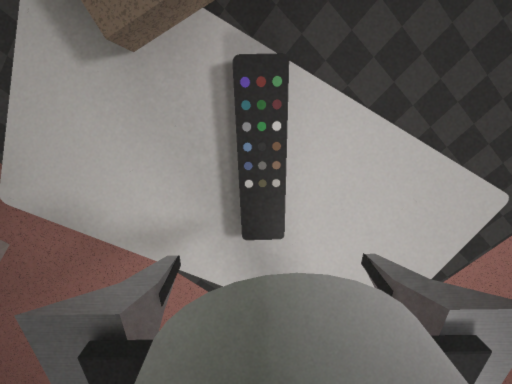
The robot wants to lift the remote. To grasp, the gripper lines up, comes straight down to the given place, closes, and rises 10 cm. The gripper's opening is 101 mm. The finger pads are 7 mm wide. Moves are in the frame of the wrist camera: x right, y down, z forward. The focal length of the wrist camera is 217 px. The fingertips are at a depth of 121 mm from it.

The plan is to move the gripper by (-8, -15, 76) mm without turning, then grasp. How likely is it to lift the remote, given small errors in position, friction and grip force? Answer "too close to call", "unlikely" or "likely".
unlikely

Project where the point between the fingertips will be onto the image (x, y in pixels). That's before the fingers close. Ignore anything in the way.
(257, 217)

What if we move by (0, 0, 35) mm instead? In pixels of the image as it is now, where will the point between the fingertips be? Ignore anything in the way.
(268, 244)

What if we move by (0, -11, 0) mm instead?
(271, 239)

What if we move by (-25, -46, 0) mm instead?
(226, 176)

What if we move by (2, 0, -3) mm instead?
(276, 261)
